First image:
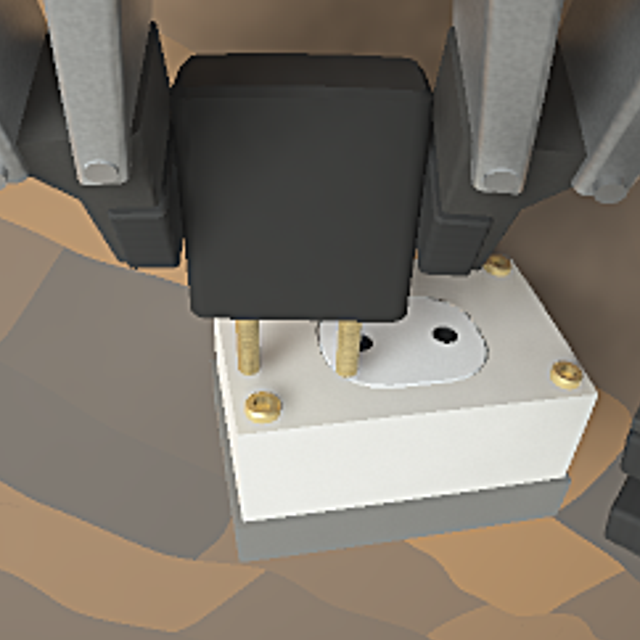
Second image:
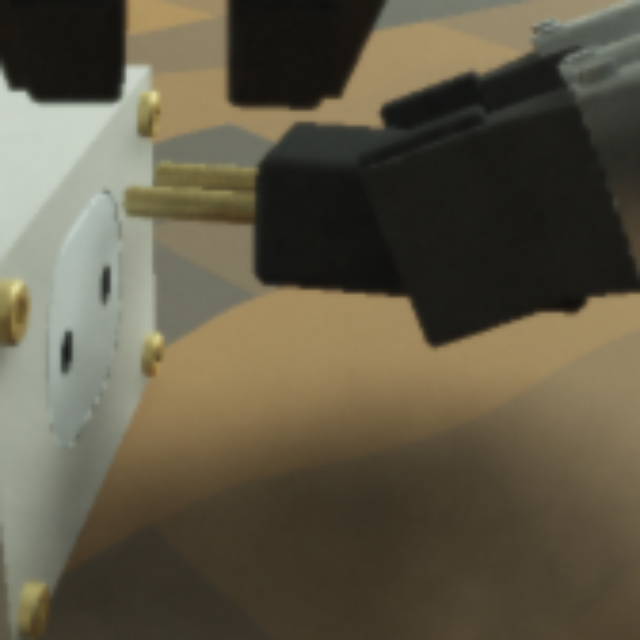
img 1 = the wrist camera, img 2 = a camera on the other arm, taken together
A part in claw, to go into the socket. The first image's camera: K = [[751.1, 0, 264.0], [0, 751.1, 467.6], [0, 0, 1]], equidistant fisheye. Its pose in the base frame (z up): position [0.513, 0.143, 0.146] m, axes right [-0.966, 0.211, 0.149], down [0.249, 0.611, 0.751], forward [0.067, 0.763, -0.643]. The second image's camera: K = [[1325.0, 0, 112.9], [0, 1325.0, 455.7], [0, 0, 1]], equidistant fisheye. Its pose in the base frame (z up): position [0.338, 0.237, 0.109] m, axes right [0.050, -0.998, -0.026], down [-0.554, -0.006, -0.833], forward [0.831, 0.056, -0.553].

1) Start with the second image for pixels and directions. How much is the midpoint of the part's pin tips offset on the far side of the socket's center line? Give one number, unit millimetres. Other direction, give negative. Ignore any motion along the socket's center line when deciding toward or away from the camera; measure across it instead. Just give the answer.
18
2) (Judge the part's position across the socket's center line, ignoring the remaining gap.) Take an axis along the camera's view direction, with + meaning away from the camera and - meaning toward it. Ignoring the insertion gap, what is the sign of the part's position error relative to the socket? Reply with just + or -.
+
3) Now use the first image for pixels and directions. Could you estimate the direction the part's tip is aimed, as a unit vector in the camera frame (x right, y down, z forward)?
[0.02, 0.64, 0.77]
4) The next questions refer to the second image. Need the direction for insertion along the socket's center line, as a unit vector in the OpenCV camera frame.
[-0.97, -0.12, 0.22]
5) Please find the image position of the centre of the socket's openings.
(87, 317)
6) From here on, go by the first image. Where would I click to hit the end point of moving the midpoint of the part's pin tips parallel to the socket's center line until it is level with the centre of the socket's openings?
(297, 376)
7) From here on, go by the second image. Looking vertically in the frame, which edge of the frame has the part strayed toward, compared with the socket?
The top edge
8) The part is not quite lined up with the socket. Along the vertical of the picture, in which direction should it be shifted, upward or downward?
Downward
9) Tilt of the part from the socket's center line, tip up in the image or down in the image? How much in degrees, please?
Down, 1°
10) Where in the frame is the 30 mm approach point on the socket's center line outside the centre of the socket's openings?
(320, 340)
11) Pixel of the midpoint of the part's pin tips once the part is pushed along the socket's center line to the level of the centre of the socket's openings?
(130, 187)
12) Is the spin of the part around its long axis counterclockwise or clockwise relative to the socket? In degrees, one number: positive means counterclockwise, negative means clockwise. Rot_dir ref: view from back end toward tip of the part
-11
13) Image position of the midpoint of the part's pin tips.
(141, 188)
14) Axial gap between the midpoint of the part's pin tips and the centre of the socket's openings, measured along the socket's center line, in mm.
2 mm
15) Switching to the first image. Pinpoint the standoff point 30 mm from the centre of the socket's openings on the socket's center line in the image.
(419, 215)
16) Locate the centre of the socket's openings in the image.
(402, 338)
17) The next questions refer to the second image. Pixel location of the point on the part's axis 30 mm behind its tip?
(355, 202)
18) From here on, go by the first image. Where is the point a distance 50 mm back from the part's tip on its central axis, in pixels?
(301, 135)
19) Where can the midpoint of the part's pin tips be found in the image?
(297, 370)
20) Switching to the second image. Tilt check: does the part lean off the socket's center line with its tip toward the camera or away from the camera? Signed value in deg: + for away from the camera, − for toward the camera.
0
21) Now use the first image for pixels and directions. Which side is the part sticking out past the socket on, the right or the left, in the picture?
left
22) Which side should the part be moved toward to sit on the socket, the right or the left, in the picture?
right
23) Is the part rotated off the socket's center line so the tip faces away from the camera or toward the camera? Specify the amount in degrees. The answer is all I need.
Away, 1°
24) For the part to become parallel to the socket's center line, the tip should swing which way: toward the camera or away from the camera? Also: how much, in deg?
Toward, 1°
